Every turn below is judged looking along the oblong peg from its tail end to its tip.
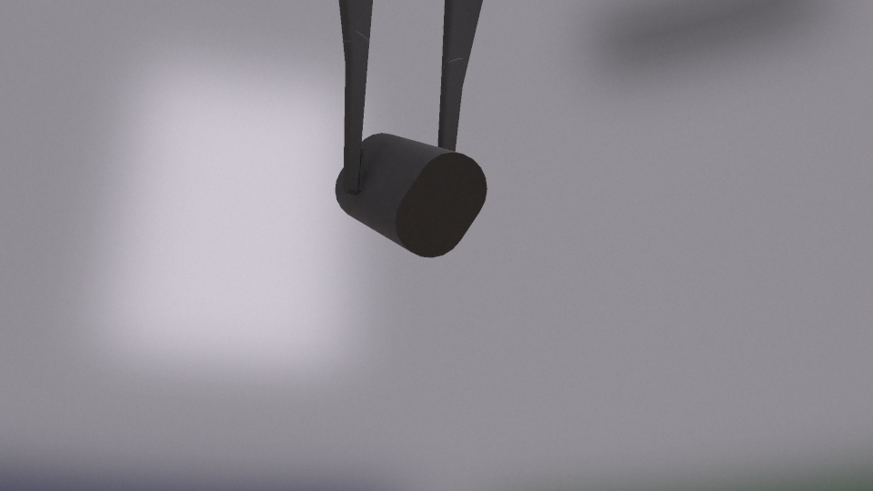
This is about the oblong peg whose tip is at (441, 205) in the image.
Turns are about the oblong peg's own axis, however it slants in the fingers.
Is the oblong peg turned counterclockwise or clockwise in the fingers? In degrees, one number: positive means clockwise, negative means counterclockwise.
-23
